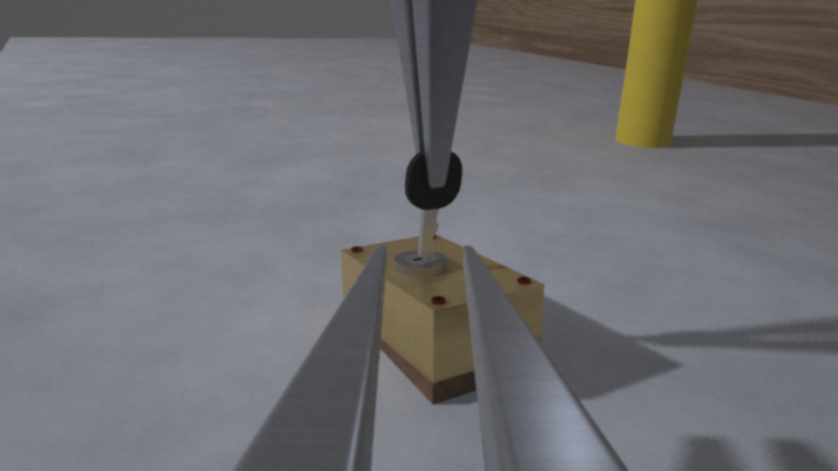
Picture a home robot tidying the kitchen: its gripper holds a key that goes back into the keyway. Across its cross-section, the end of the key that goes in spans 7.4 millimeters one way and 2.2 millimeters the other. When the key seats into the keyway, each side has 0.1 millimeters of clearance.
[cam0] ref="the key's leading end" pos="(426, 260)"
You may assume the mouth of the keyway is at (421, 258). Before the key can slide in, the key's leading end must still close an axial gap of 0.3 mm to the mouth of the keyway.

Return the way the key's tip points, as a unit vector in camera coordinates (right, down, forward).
[-0.08, 0.93, 0.37]

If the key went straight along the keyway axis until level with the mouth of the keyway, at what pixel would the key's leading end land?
(426, 261)

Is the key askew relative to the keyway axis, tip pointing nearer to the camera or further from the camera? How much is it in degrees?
5° further

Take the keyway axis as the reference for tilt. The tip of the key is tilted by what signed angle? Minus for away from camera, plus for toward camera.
-5°

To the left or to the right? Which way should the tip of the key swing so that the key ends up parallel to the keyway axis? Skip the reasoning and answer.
Right

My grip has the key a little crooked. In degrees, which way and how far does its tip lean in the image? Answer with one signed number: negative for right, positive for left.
5°

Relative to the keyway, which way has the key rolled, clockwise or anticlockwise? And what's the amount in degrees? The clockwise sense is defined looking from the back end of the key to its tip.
0°

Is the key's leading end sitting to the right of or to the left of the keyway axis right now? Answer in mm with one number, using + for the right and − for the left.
2

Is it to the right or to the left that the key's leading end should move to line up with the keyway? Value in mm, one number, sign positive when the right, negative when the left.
-2

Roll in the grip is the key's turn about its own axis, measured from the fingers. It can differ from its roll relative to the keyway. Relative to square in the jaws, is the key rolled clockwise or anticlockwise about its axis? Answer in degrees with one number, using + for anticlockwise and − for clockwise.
8
